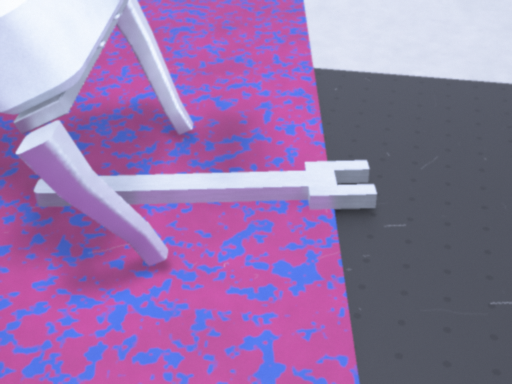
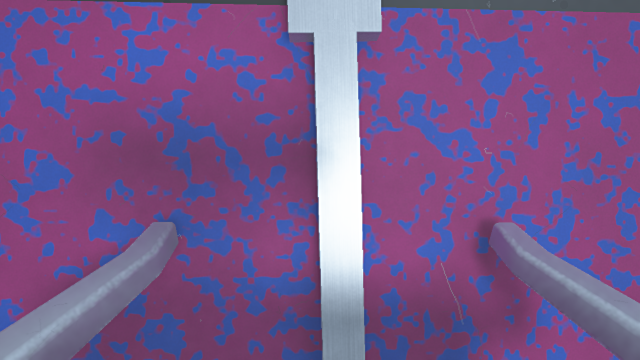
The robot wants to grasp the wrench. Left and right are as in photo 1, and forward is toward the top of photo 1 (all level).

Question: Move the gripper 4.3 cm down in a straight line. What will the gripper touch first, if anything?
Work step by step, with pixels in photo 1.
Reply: Path of the gripper's tip: (173, 184) to (180, 249)
Height above the table: 0.6 cm to -3.7 cm
After 0.4 cm, a finger hits the table at (148, 271).
Answer: The table
